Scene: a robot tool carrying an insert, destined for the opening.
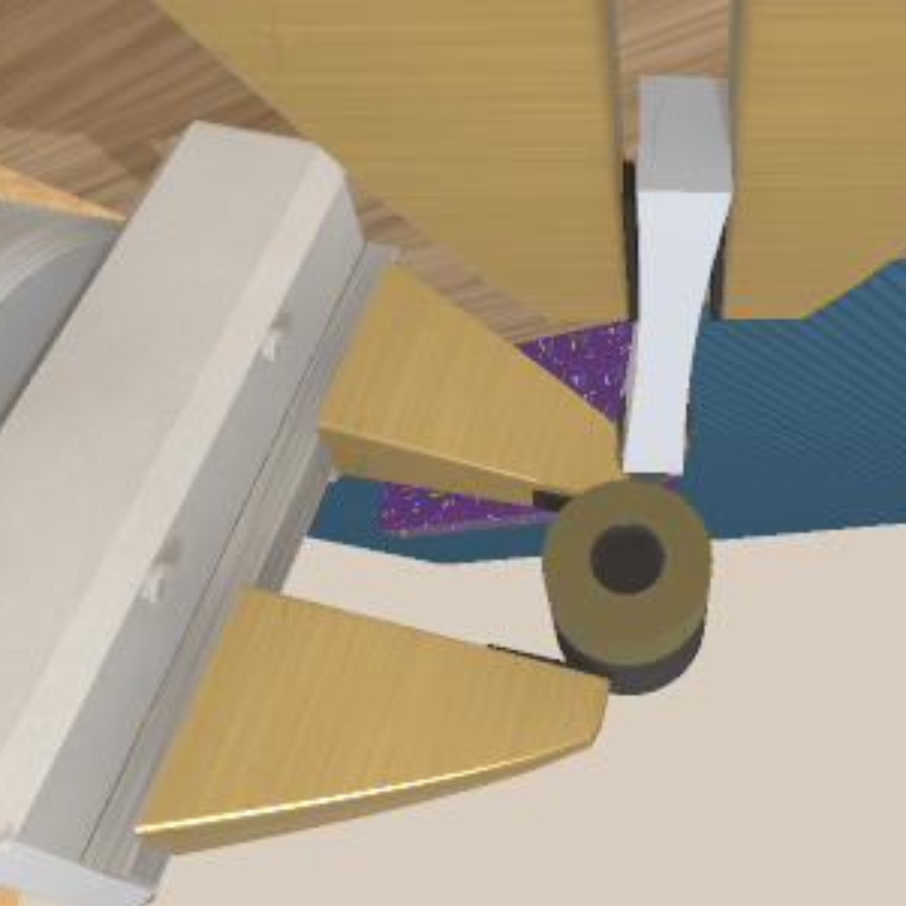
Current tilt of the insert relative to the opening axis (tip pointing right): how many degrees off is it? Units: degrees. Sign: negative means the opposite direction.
-2
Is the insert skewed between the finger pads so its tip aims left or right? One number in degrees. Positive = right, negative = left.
-4
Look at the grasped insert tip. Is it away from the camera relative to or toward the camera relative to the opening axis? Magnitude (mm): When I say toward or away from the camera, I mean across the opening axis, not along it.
8 mm away
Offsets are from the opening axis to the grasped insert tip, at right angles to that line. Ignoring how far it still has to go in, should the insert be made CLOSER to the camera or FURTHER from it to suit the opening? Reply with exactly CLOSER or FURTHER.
CLOSER
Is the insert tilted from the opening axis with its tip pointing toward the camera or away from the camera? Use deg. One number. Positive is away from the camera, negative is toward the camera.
4
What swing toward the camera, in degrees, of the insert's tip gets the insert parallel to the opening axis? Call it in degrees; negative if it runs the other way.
4
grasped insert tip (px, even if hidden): [650, 454]
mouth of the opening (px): [627, 557]
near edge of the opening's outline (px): [627, 592]
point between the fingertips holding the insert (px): [675, 301]
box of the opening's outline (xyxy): [591, 523, 663, 592]
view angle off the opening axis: 21°
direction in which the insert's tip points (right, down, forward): [-0.05, 0.53, 0.85]
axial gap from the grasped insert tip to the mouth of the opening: 12 mm
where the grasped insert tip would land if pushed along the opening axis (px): [650, 495]
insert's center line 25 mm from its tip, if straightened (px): [650, 345]
